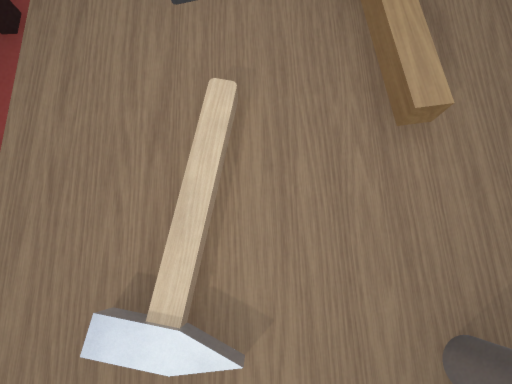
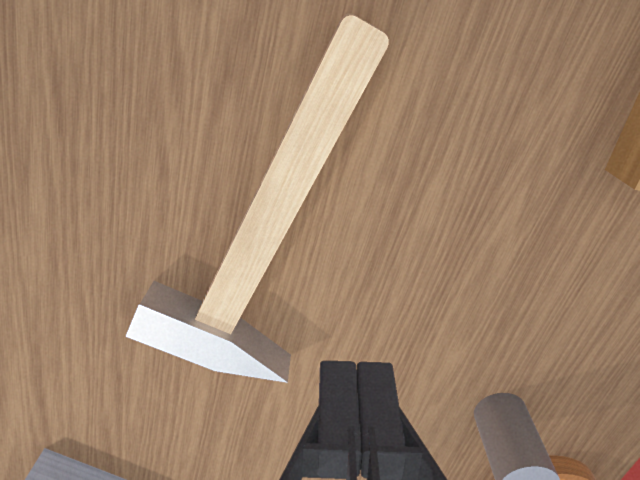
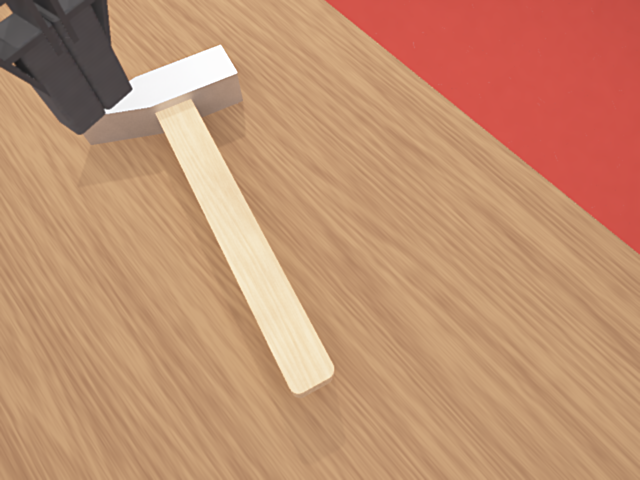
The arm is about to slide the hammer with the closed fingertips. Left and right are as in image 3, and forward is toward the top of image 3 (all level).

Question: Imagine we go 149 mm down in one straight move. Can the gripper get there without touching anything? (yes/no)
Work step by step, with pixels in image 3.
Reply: Path of the gripper's tip: [97, 105] to [211, 285]
Height above the table: 174 mm to 25 mm
Nothing is in the way.
Answer: yes
